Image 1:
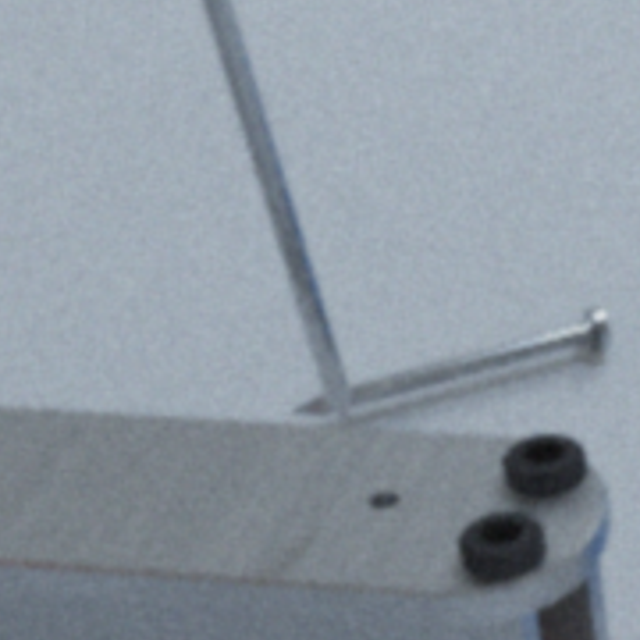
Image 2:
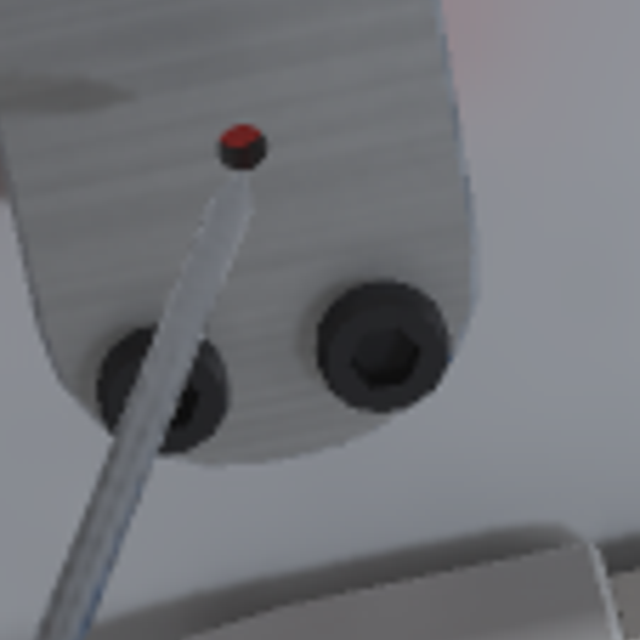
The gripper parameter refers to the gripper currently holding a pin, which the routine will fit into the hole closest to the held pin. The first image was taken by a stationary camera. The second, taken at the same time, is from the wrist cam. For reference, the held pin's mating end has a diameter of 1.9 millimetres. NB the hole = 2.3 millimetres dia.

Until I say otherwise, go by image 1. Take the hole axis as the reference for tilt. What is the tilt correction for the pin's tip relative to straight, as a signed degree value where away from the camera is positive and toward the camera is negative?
-15°
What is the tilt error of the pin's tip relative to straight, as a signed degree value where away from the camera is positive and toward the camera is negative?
+15°
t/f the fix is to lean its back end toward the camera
false
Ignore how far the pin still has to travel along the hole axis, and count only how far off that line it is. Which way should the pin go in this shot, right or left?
It should go right.
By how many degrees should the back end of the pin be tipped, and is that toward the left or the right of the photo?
5°, toward the right.
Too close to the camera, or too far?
Too far.
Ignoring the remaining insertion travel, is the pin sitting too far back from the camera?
Yes.
